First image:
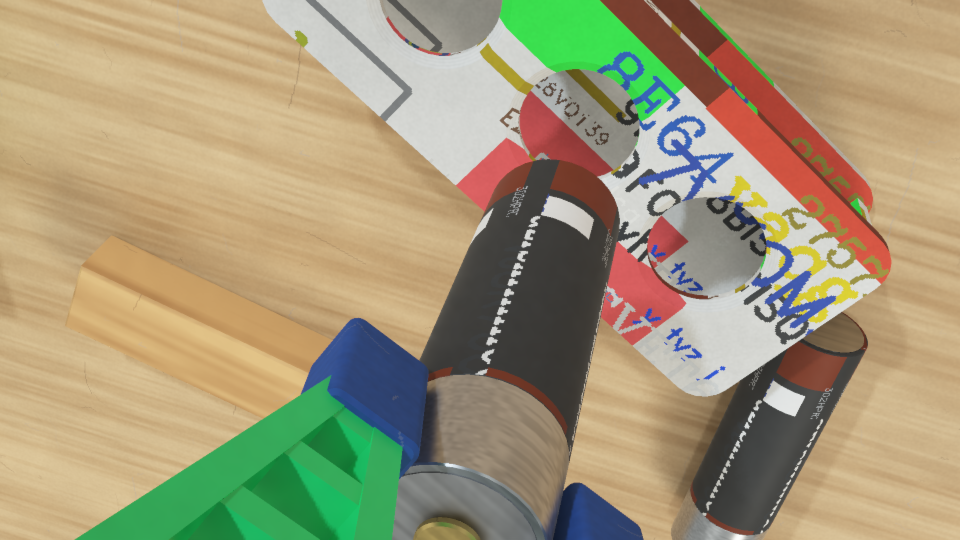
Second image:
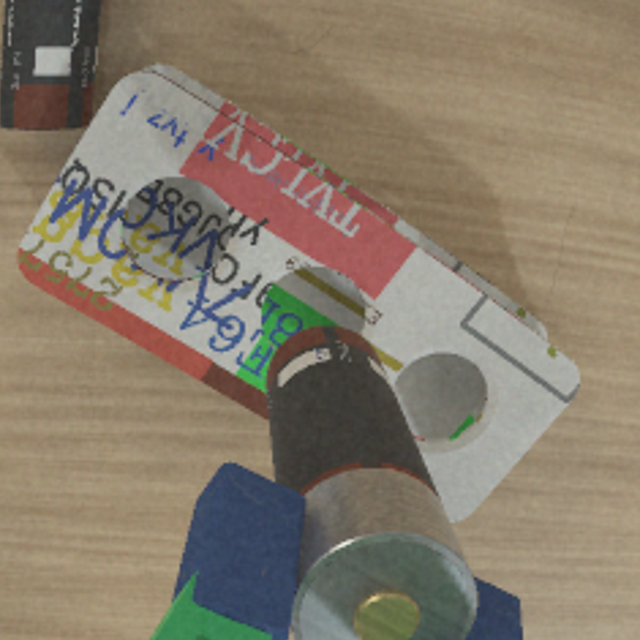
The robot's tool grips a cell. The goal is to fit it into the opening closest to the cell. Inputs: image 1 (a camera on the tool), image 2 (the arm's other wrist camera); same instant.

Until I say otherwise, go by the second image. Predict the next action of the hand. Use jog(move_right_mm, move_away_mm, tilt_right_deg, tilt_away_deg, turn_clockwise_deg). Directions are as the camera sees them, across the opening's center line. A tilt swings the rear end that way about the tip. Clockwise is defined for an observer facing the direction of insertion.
jog(-0.1, 0.5, -2, 2, 0)
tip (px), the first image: (553, 217)
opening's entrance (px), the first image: (577, 130)
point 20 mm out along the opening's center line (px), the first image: (565, 176)
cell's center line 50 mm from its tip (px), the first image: (488, 419)
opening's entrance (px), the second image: (314, 319)
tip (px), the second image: (324, 380)
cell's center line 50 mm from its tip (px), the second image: (361, 522)
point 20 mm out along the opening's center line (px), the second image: (319, 353)
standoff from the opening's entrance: 34.3 mm
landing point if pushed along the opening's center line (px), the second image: (314, 317)
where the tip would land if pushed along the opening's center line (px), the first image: (576, 133)
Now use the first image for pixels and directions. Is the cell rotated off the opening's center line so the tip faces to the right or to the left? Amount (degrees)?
right, 1°
